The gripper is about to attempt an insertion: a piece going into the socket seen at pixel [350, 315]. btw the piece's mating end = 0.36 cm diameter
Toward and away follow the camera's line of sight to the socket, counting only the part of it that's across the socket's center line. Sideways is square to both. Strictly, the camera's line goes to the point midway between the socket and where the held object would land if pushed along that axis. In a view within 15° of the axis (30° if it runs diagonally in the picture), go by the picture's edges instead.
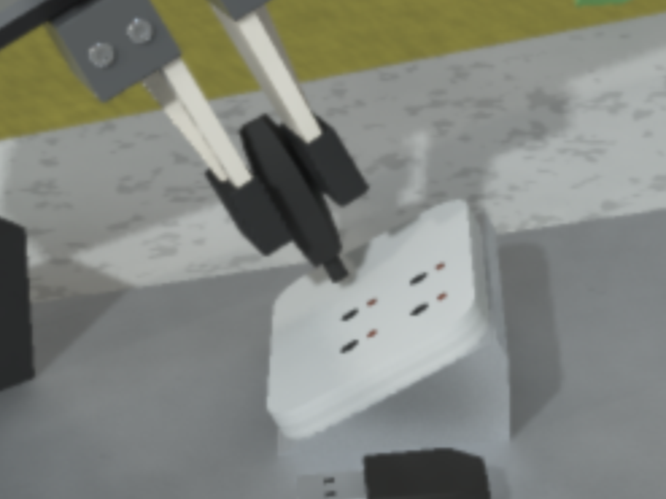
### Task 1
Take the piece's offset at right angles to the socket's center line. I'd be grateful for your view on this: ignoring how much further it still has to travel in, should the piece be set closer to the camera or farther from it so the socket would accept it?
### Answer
closer
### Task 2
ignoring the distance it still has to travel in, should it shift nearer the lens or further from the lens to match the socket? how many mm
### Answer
nearer the lens, 13 mm
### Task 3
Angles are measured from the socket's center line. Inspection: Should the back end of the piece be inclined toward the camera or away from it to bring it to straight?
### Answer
The back end should be inclined 11.3° toward the camera.
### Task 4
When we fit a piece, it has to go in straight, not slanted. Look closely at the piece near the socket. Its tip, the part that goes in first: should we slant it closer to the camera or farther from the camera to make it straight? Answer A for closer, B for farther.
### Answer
B
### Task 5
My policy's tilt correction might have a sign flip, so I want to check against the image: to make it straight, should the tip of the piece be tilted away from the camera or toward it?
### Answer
The tip should be tilted away from the camera.
